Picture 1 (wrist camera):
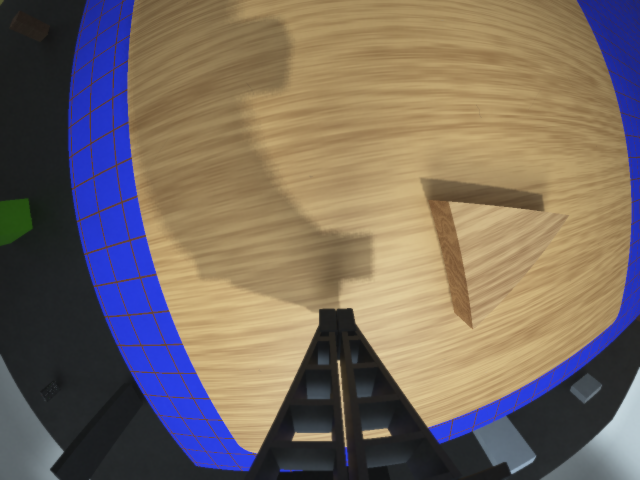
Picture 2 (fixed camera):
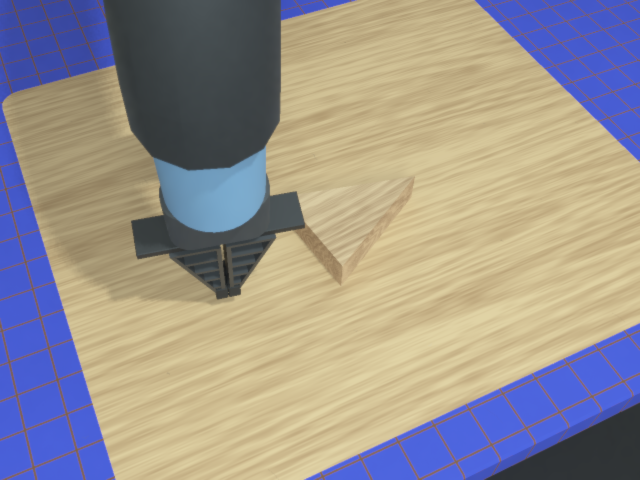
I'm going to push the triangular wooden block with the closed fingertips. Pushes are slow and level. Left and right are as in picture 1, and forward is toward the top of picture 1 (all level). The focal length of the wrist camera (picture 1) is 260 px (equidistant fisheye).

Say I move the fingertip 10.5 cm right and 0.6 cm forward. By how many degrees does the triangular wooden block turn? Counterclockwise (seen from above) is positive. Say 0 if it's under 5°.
44

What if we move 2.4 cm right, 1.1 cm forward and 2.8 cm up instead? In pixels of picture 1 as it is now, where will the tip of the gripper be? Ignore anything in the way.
[399, 331]
